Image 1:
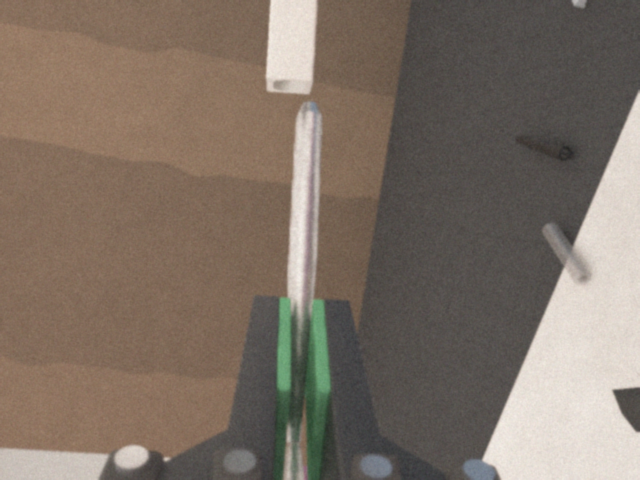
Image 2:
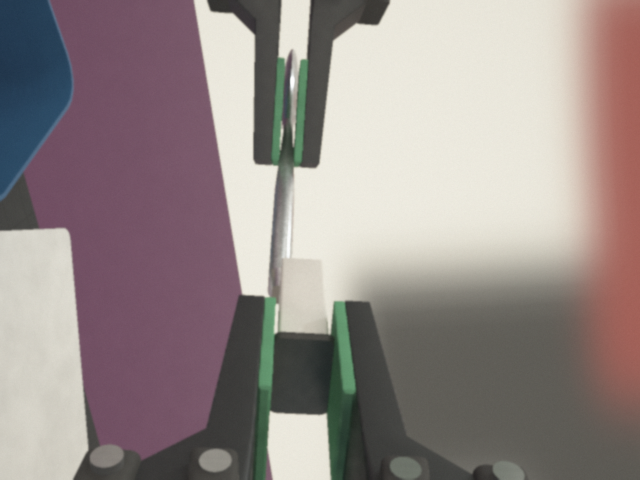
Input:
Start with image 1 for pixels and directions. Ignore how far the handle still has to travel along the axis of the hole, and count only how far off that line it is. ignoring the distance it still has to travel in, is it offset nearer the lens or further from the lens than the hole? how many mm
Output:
further from the lens, 4.8 mm
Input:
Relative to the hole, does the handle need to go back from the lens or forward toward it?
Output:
Forward toward the lens, 4.8 mm.
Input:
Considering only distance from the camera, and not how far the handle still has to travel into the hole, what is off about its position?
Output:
It is too far from the camera
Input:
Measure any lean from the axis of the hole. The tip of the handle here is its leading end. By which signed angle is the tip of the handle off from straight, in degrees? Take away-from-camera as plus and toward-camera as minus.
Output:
+19°
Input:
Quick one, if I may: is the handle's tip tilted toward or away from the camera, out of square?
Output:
Away
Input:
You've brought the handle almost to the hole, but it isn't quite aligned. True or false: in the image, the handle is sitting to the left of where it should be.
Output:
False
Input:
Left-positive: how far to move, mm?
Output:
5.2 mm
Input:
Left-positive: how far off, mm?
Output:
-5.2 mm
